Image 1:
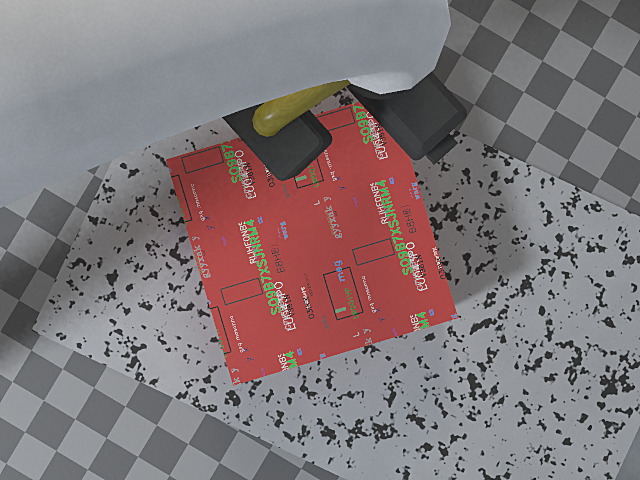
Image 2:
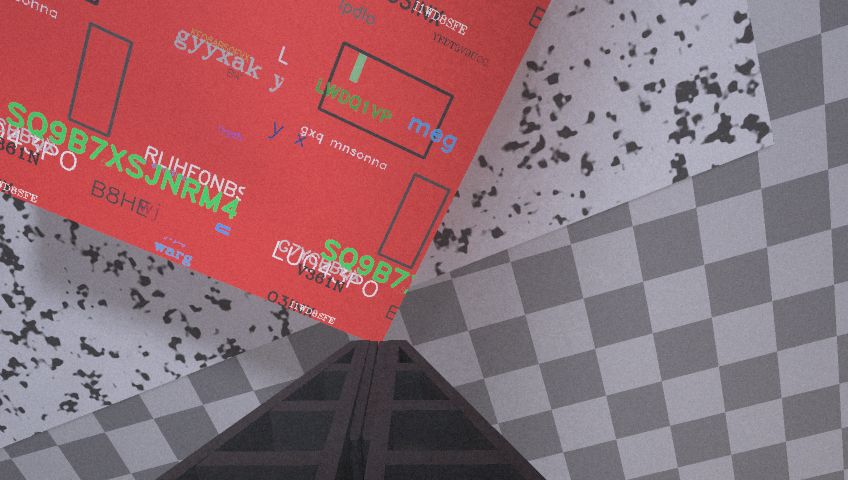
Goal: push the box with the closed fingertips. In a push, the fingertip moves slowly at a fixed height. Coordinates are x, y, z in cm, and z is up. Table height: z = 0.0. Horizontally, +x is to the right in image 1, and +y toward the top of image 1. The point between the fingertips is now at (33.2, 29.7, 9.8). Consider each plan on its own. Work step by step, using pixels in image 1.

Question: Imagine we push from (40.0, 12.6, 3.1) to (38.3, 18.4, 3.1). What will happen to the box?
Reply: Center of mass: (312, 239)
Path: (463, 366) to (437, 280)
Looking along the push, its line passes 7.3 cm right of the center of mass.
Pushing on the right turns it counterclockwise.
Answer: It slides, and turns counterclockwise by about 15° (seen from above).

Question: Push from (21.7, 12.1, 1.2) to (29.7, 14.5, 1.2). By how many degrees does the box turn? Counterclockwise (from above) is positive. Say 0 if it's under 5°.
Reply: Center of mass: (312, 239)
Path: (196, 368) to (310, 333)
Looking along the push, its line passes 6.3 cm right of the center of mass.
Pushing on the right turns it counterclockwise.
Answer: 27

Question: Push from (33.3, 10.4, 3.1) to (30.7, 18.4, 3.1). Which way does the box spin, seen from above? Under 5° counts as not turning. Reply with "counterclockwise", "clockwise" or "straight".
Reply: Center of mass: (312, 239)
Path: (363, 397) to (325, 279)
The line of the push goes through the center of mass.
That leaves almost no lever to turn it.
Answer: straight

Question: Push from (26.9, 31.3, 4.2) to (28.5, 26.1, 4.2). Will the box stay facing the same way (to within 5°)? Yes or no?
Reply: Center of mass: (312, 239)
Path: (269, 86) to (292, 165)
Looking along the push, its line passes 0.2 cm left of the center of mass.
That leaves almost no lever to turn it.
Answer: Yes
